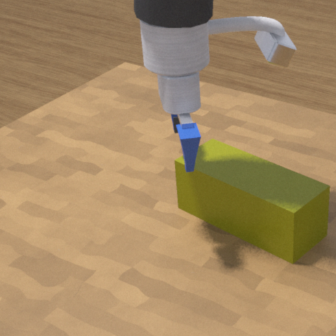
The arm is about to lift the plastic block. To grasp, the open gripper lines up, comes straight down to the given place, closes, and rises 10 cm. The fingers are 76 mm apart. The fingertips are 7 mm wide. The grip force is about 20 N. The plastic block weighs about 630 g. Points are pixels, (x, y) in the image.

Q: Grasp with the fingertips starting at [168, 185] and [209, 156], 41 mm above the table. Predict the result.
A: A finger hits the plastic block on the way in.
